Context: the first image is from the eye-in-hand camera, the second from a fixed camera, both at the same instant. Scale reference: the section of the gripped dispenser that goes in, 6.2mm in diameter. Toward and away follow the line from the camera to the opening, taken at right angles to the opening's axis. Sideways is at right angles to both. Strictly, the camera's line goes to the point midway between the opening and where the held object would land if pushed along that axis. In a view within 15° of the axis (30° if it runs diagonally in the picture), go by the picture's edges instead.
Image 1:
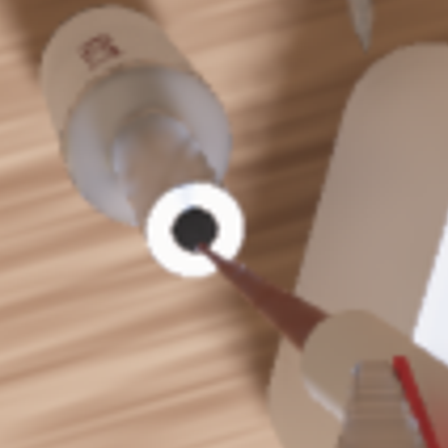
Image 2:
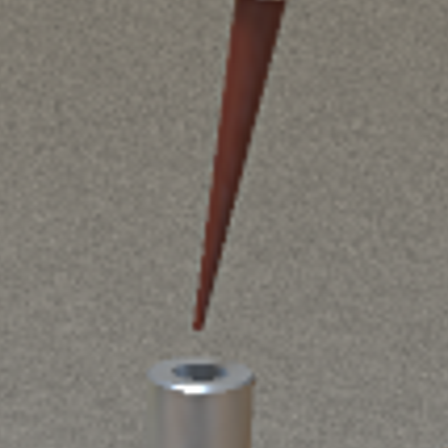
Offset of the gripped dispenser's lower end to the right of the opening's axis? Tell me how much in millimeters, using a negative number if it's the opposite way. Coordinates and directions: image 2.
-0.7
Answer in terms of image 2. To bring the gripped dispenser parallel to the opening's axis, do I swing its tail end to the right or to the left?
left
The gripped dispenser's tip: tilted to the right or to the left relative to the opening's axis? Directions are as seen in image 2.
left
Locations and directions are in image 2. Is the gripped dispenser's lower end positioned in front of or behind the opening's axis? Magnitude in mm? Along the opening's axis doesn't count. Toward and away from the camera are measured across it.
in front, 0.5 mm
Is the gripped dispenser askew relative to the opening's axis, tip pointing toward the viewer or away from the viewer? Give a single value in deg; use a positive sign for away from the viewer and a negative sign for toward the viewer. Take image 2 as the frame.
9
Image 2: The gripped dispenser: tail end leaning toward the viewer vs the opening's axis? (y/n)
yes
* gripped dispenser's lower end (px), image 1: [201, 247]
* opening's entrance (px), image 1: [195, 230]
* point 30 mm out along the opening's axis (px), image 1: [234, 300]
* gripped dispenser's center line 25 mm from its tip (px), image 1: [275, 303]
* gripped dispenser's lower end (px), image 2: [197, 328]
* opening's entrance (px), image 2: [200, 372]
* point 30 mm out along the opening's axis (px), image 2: [213, 129]
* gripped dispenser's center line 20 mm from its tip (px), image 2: [226, 176]
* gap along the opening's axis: 5.6 mm
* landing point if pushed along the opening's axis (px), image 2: [195, 373]
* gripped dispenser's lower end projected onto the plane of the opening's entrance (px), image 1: [195, 236]
